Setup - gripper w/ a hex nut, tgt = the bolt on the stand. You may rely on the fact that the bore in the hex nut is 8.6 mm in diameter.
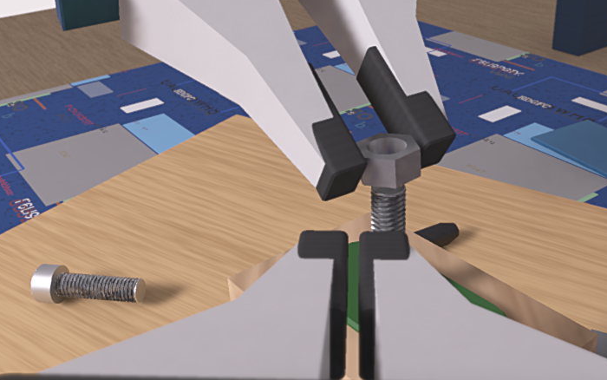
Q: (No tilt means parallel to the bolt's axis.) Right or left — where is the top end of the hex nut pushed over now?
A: It is pushed over to the left.
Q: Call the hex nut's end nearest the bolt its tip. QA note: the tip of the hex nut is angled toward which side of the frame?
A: Right
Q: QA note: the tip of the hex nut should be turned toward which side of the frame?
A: Left
